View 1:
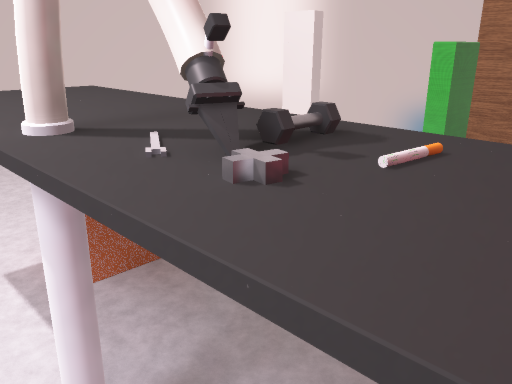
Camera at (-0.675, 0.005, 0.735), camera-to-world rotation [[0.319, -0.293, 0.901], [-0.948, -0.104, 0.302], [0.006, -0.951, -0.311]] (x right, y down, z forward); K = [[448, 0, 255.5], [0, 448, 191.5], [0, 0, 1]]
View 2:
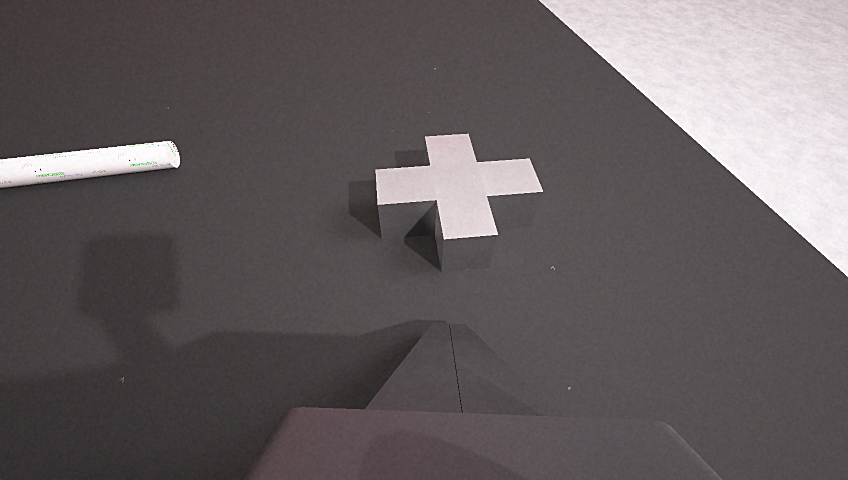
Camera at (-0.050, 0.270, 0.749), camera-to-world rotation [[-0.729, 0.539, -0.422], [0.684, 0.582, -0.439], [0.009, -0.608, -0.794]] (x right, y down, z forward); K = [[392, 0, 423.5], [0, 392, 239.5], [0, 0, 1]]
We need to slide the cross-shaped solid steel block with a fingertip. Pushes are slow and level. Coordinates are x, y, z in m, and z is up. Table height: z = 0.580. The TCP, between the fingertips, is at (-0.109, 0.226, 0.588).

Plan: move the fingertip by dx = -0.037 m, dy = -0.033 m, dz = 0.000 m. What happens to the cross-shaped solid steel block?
It slides along with almost no turn.

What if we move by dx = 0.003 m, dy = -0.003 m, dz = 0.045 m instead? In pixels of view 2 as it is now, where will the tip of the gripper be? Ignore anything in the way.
(444, 276)

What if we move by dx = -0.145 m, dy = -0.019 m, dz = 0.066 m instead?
(640, 54)

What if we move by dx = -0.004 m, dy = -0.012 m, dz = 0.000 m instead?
(435, 307)

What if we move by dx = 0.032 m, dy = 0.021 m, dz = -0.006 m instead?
(429, 427)

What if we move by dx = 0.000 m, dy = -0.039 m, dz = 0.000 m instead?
(391, 276)
